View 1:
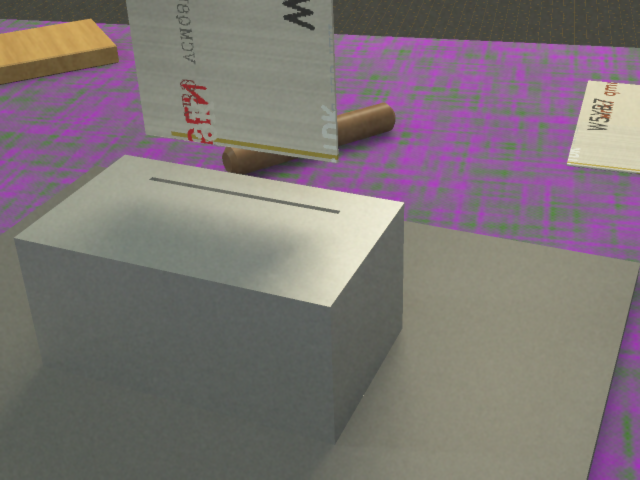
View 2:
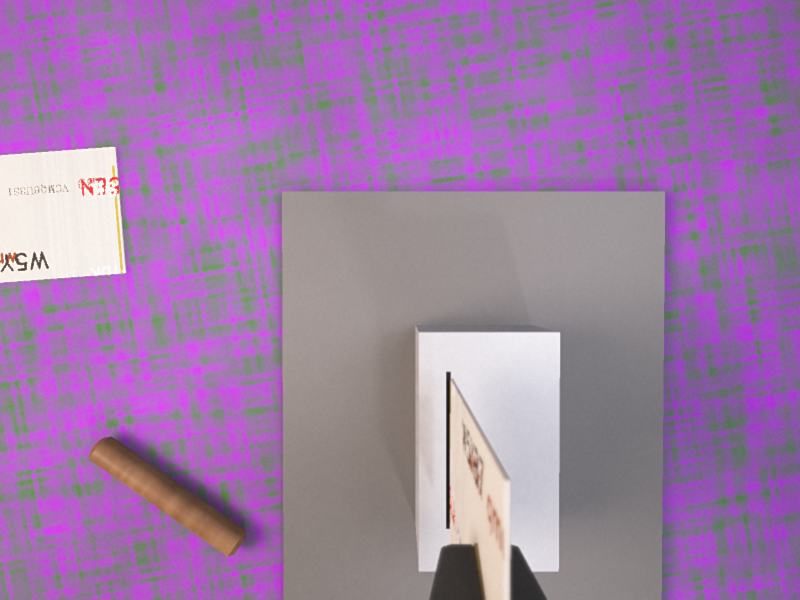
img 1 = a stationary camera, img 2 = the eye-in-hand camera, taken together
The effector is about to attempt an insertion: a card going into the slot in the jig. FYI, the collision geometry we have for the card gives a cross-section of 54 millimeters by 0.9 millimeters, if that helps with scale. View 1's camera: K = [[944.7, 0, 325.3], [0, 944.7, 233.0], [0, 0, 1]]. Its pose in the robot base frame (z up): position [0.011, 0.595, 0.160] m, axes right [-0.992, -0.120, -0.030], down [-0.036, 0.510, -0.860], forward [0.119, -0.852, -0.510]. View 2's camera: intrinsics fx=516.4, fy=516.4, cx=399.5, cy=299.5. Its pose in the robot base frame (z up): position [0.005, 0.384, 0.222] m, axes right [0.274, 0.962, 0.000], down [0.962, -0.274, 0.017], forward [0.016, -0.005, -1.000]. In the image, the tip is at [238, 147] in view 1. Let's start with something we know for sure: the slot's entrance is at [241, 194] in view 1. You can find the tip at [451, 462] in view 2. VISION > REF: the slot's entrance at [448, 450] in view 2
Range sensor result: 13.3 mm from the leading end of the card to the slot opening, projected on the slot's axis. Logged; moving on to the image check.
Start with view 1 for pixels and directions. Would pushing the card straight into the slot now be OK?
Yes. It's lined up and straight, so slide it straight in.
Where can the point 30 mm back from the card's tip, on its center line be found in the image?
[227, 32]
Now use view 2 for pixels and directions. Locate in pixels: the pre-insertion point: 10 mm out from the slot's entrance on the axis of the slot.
[451, 459]
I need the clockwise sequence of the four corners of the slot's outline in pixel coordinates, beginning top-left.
[446, 373], [450, 373], [450, 527], [445, 527]
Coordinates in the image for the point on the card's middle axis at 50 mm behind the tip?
[473, 539]
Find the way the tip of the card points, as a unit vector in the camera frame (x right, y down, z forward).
[0.00, -0.03, 1.00]
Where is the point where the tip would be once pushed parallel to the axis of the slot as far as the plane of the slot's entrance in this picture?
[447, 449]
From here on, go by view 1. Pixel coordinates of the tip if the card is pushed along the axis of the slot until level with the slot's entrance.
[242, 194]
